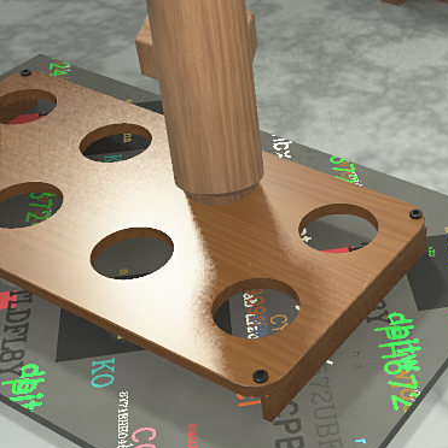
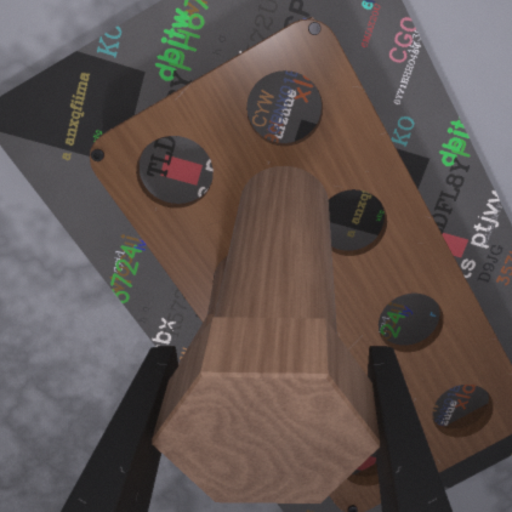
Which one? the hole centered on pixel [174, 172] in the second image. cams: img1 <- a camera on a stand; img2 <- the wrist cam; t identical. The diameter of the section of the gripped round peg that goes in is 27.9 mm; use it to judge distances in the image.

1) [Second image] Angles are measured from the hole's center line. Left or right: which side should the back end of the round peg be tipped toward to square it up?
Right
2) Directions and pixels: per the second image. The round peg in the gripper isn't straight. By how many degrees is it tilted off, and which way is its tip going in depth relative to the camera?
13°, tip toward the camera
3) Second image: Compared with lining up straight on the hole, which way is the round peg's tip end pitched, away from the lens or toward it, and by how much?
Toward the lens, 13°
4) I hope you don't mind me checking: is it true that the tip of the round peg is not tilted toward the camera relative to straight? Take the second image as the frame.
No
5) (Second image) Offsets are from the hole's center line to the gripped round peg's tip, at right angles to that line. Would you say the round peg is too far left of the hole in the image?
No
